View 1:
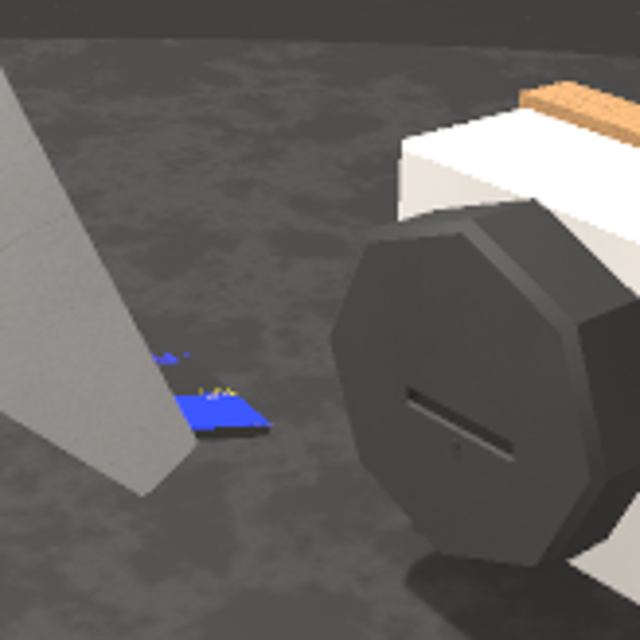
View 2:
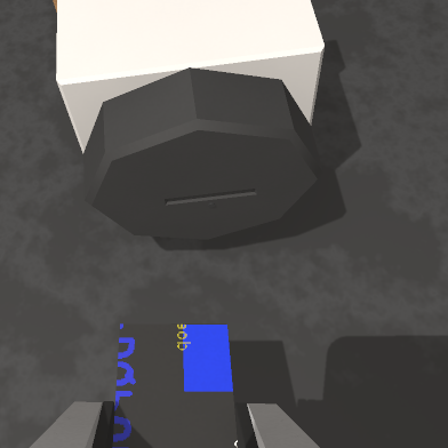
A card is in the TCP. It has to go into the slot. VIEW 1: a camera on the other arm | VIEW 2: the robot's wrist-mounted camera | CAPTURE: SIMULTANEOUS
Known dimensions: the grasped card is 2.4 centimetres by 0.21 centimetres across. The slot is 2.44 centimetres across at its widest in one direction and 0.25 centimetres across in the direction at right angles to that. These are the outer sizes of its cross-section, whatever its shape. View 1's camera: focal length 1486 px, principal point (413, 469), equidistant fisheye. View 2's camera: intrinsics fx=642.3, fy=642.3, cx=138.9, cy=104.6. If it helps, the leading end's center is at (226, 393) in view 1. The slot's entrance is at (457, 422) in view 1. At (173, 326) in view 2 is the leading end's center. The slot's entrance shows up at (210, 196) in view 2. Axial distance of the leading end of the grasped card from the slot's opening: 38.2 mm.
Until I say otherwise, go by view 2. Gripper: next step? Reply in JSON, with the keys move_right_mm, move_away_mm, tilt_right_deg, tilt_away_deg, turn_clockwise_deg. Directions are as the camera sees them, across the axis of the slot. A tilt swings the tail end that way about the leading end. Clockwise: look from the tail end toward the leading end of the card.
{"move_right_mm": 13.1, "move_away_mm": 13.3, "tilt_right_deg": 4, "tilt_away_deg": 16, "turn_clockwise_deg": -5}
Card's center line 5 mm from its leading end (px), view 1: (200, 394)
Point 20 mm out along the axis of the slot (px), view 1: (369, 462)
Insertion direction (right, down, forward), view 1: [0.72, -0.34, 0.61]
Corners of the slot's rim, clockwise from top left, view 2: (166, 199), (255, 189), (254, 193), (167, 203)
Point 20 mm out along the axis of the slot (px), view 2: (221, 265)
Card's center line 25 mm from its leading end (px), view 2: (174, 440)
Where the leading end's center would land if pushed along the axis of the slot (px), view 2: (159, 178)
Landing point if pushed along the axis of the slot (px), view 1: (407, 324)
